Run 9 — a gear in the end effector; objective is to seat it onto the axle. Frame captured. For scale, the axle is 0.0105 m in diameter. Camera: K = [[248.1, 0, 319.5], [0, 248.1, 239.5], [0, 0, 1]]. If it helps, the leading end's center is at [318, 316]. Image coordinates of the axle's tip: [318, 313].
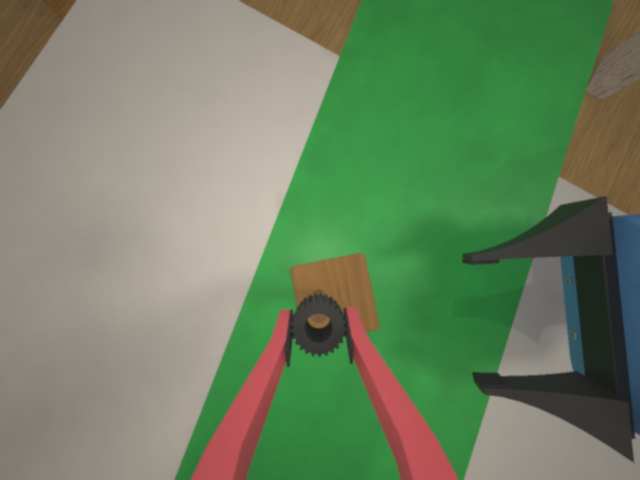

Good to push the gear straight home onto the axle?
Yes. It's lined up and straight, so push it straight on.
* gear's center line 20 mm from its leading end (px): [318, 326]
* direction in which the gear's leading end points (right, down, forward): [0.00, 0.08, 1.00]

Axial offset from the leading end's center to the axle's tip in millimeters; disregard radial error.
Hard to tell when looking along the axis: probably 0 to 12 mm. A look from the side would help.
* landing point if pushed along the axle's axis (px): [318, 313]
